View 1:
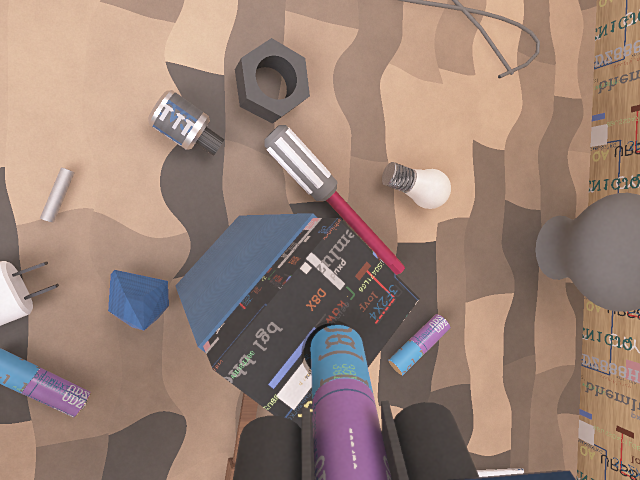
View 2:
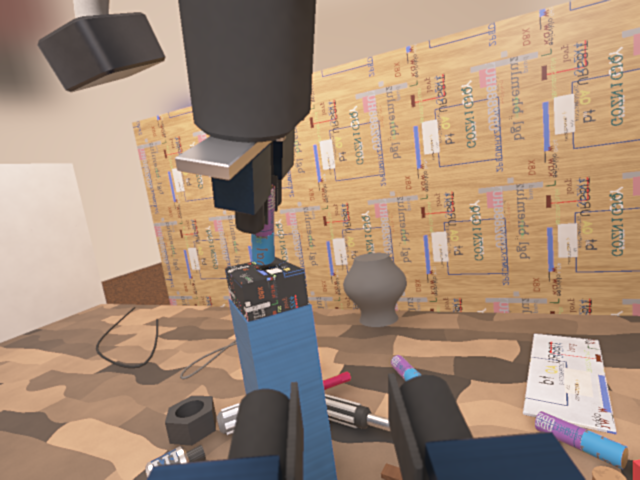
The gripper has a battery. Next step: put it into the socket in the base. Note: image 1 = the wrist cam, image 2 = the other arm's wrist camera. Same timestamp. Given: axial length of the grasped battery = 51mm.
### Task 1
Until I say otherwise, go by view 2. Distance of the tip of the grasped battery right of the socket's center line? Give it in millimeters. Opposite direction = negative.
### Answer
-3
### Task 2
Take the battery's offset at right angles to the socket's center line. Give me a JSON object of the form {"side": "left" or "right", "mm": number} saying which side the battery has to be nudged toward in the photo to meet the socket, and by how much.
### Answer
{"side": "right", "mm": 3}
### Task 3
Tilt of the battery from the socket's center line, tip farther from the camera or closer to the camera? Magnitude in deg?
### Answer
farther, 26°
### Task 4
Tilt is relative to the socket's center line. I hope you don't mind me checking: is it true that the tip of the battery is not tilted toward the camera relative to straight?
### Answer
Yes
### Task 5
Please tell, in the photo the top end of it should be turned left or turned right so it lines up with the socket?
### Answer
left
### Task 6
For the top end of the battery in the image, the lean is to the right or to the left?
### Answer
right
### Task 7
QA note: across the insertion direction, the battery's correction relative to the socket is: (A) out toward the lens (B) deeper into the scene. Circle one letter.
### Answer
A
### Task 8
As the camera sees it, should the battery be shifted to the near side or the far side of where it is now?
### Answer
the near side
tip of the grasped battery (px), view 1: (336, 346)
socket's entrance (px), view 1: (330, 350)
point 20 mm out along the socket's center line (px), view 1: (361, 373)
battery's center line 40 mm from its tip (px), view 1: (352, 475)
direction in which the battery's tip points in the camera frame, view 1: [-0.03, -0.38, 0.92]
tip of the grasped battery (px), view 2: (263, 258)
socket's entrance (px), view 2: (269, 266)
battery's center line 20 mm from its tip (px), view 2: (262, 231)
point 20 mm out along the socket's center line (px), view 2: (264, 236)
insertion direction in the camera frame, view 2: [0.14, 0.98, 0.16]
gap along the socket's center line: 6 mm
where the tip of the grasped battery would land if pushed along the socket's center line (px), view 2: (264, 267)
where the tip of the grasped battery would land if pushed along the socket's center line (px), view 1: (328, 340)
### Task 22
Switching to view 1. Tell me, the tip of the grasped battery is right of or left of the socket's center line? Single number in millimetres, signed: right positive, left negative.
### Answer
-1
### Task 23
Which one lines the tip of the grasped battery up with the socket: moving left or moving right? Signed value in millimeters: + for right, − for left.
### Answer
1
